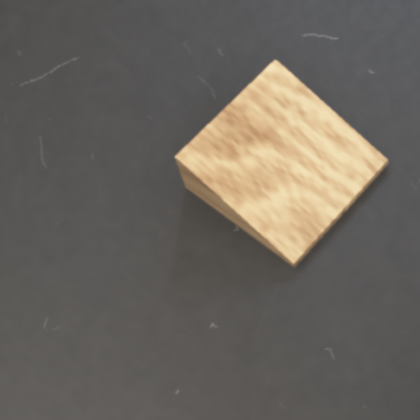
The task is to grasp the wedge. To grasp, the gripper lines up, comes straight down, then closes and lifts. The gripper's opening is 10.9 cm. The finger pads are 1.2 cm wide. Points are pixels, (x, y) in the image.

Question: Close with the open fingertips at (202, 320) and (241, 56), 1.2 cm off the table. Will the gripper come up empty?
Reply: Yes.
